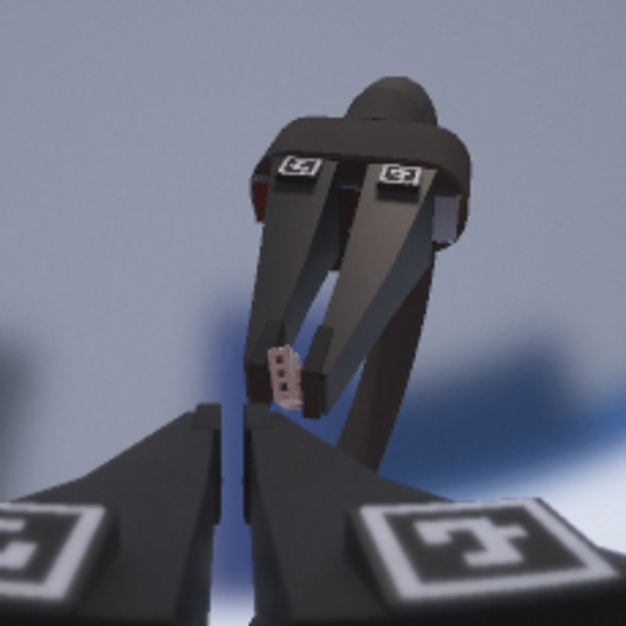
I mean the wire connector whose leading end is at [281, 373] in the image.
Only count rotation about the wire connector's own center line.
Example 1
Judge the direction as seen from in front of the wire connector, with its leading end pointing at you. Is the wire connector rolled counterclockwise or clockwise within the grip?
Counterclockwise

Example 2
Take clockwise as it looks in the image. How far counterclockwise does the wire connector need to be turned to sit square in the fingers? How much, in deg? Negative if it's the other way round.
-20
